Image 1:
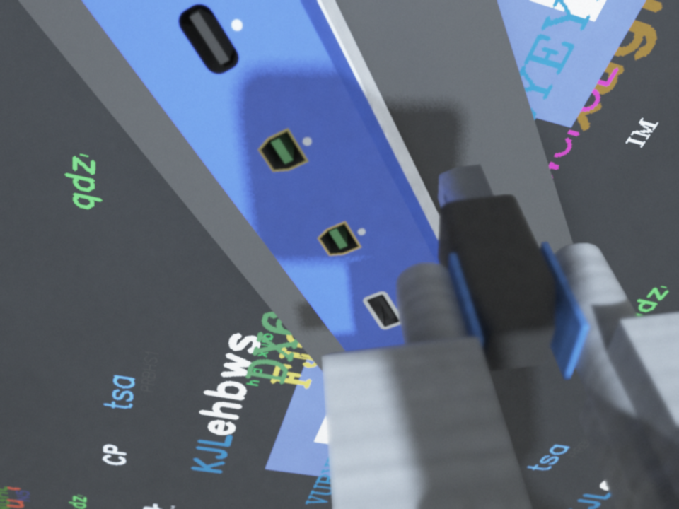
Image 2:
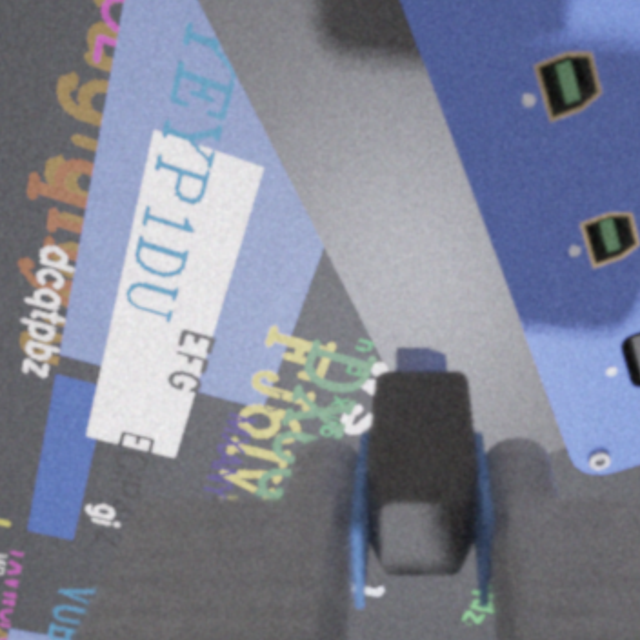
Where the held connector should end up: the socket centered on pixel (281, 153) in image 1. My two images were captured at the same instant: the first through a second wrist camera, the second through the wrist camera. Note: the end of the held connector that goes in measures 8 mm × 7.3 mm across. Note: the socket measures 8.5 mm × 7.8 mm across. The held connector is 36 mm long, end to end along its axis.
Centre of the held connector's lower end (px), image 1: (458, 183)
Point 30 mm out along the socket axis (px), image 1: (272, 229)
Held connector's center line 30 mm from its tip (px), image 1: (505, 311)
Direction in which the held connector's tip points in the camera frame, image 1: [-0.08, -0.71, 0.70]
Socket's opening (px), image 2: (611, 237)
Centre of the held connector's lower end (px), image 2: (421, 369)
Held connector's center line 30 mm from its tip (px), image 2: (421, 501)
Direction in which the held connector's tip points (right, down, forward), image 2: [0.00, -0.46, 0.89]
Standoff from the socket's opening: 29.7 mm
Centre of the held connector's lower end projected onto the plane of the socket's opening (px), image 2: (412, 271)
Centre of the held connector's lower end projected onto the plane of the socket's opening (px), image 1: (433, 113)

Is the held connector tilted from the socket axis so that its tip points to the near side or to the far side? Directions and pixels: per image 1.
Near side

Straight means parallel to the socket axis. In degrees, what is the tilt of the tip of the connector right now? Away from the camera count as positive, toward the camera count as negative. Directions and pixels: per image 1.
-7°

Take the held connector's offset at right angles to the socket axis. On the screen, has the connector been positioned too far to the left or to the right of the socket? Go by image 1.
It has been positioned too far to the right.

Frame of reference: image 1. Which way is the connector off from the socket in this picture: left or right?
right

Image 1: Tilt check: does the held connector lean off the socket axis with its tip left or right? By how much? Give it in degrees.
Left, 3 deg

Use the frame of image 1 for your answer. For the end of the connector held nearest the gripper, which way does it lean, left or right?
right

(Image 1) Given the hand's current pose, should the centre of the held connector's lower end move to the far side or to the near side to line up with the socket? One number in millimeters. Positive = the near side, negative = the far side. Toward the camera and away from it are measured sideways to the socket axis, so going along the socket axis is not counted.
-5.7

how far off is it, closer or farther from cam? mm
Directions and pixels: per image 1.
closer, 5.7 mm

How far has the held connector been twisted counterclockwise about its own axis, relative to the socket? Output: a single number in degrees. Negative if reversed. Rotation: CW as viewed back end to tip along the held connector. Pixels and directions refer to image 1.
-21

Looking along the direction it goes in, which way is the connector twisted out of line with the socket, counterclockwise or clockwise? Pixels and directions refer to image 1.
It's twisted 21° clockwise out of line.

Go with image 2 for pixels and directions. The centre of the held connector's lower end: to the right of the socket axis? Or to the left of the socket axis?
Left
